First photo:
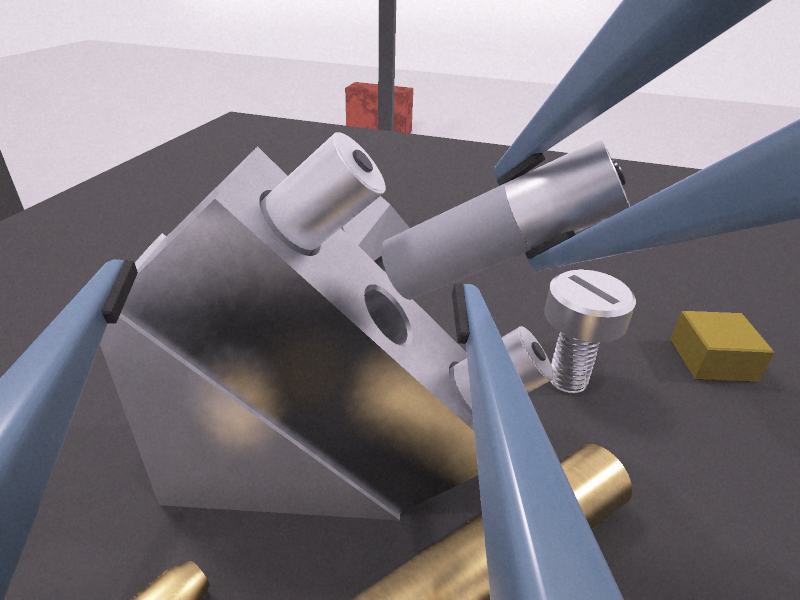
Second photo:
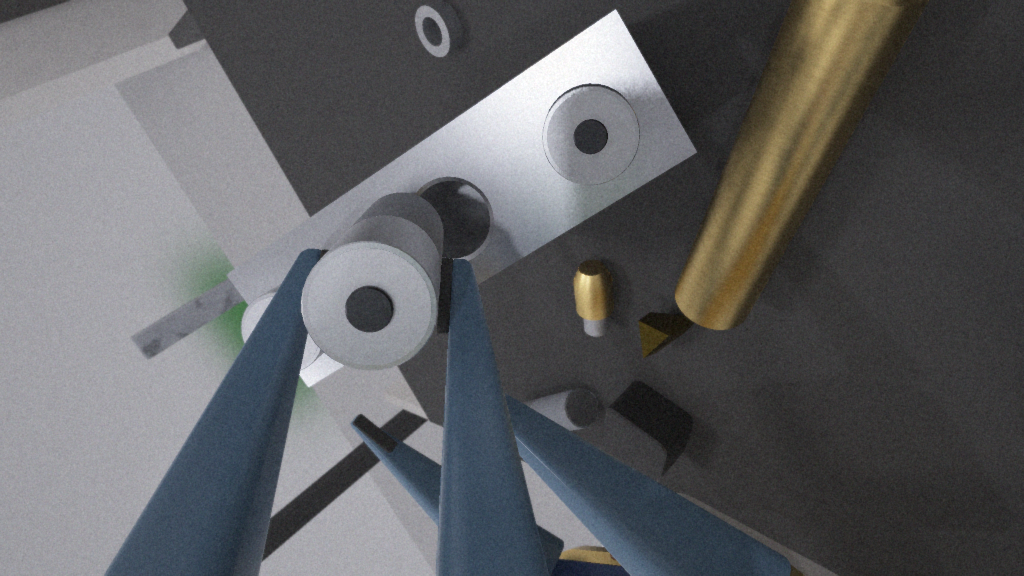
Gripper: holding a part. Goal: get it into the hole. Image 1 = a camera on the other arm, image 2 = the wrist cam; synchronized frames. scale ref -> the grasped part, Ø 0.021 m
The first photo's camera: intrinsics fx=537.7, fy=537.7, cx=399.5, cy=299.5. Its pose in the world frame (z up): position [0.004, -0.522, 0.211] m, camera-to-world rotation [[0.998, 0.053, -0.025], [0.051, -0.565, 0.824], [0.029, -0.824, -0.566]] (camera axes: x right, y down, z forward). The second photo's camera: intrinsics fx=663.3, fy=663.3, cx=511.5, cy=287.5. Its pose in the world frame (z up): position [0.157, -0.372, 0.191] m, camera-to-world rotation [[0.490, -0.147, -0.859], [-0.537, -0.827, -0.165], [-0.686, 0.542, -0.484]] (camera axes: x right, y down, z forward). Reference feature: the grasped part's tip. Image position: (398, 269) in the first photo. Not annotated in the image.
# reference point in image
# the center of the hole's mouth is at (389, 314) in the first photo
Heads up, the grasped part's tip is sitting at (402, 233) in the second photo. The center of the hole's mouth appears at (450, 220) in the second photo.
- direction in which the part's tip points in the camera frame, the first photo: [-0.85, 0.35, 0.40]
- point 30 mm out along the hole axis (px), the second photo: (424, 242)
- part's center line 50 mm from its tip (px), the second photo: (383, 278)
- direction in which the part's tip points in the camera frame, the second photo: [-0.09, -0.25, 0.97]
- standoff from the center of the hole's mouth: 1.20 cm
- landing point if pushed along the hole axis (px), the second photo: (414, 225)
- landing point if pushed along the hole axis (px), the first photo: (371, 289)

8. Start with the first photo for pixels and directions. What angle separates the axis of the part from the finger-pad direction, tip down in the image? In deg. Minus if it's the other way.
0

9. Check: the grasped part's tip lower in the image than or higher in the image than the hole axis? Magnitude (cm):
higher, 1.02 cm

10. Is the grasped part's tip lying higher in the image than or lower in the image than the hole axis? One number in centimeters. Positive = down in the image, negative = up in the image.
-1.02
